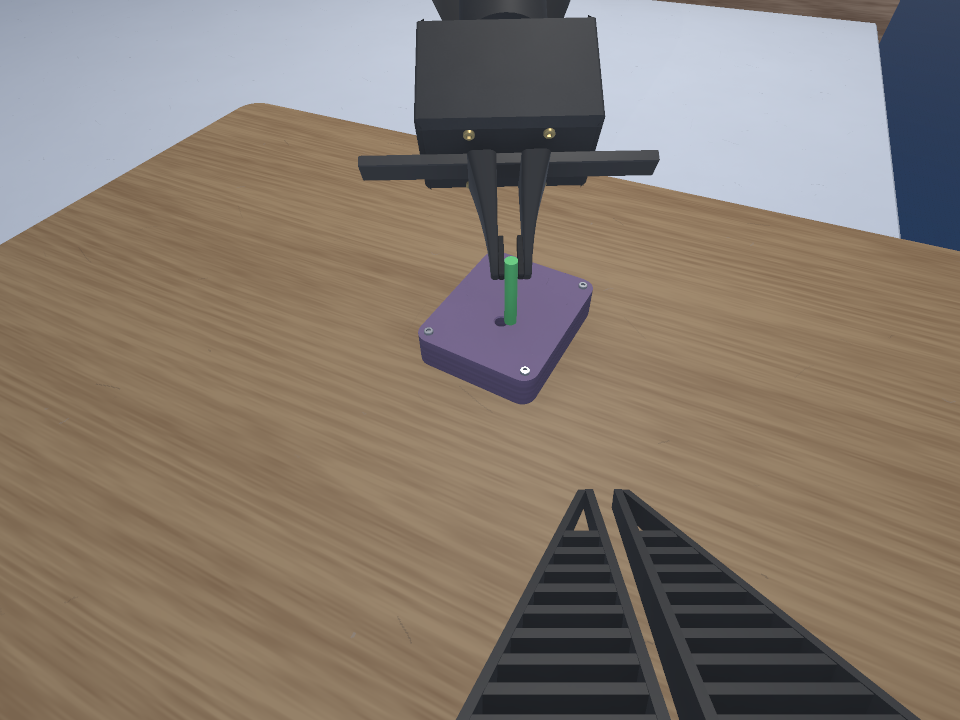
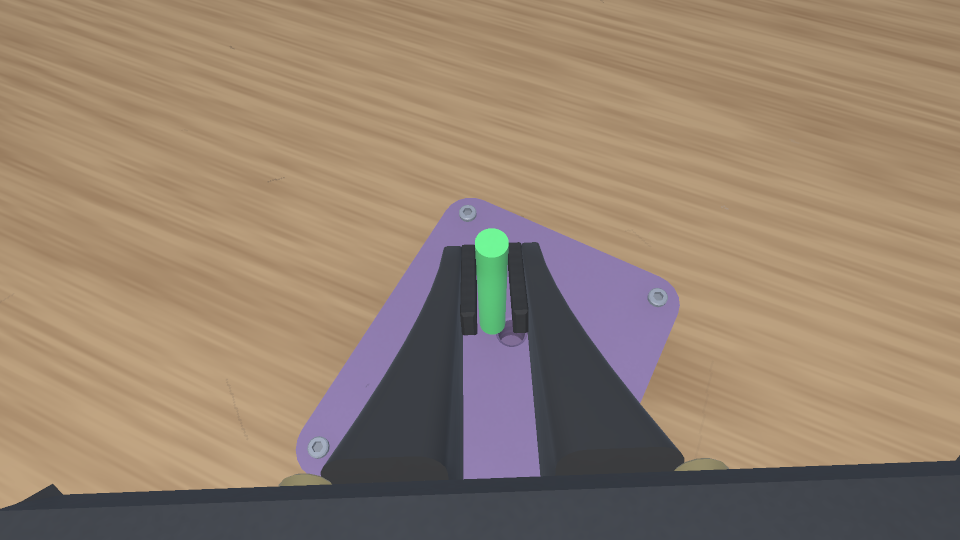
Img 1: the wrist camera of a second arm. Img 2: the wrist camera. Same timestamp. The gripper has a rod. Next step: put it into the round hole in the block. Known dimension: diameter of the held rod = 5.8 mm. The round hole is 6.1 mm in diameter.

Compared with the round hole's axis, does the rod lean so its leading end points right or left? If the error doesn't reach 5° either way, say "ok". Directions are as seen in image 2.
ok
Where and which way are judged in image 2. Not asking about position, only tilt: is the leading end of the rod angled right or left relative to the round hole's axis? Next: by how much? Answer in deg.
left, 1°
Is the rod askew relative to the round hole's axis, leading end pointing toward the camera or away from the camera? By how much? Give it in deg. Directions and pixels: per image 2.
toward, 1°
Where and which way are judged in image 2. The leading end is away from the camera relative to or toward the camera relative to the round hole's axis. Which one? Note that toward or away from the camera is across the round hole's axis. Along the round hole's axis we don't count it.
away
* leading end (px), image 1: (510, 320)
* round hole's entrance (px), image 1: (501, 321)
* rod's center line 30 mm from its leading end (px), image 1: (511, 270)
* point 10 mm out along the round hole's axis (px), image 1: (501, 305)
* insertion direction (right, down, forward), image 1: [0.02, 0.67, 0.74]
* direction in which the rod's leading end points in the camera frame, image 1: [0.04, 0.65, 0.76]
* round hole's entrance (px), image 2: (511, 331)
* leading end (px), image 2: (492, 322)
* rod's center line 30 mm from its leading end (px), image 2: (491, 258)
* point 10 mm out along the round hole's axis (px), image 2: (512, 315)
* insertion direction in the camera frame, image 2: [0.04, 0.44, 0.89]
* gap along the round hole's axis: 2 mm
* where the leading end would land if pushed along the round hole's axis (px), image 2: (492, 325)
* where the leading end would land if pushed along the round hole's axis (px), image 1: (510, 323)
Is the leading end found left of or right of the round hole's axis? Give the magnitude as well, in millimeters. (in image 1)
right, 4 mm
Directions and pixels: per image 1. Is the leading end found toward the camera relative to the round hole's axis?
yes
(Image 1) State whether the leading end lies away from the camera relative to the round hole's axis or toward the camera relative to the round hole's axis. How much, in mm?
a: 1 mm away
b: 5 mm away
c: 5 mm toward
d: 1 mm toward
d
